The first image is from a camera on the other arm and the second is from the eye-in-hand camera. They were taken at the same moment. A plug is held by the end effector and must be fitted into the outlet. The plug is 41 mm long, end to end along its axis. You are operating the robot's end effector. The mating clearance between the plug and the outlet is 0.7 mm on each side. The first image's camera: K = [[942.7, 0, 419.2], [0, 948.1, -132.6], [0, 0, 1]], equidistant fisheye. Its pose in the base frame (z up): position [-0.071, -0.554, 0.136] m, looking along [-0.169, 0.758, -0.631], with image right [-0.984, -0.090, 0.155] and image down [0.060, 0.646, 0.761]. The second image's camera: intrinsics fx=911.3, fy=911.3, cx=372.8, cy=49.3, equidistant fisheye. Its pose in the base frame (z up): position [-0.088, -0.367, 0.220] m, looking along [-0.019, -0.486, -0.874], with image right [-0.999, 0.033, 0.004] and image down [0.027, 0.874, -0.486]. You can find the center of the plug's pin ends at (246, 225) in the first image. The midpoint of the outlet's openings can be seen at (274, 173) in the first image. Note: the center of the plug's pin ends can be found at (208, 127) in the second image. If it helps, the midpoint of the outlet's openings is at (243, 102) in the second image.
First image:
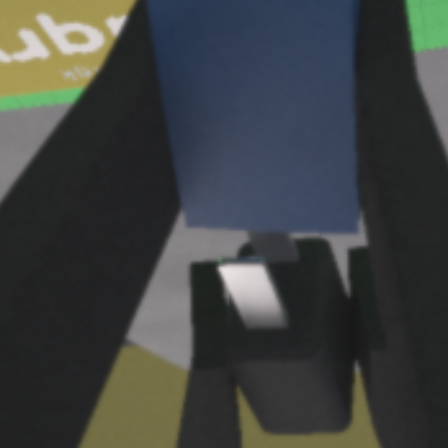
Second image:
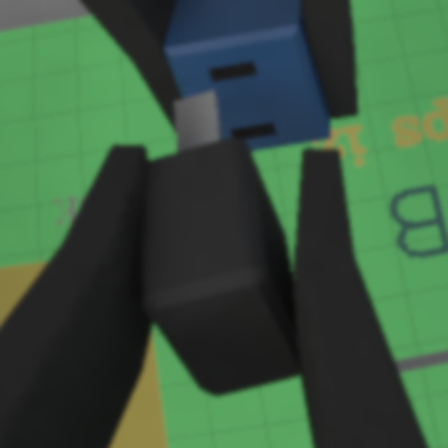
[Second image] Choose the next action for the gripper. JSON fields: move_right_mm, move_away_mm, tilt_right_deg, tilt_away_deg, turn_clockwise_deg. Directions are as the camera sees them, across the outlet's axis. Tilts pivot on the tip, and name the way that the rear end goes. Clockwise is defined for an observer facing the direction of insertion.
{"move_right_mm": 4.8, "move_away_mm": 0.4, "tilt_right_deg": -10, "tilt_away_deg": 0, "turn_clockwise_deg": 1}
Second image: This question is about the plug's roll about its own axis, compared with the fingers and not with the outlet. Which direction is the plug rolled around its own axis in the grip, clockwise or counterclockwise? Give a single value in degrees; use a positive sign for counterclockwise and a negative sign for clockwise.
13
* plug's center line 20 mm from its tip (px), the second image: (218, 221)
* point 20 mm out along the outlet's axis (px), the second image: (232, 187)
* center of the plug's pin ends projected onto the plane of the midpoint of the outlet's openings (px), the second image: (214, 96)
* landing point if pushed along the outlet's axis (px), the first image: (241, 183)
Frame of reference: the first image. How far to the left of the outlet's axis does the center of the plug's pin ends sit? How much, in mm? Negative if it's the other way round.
5
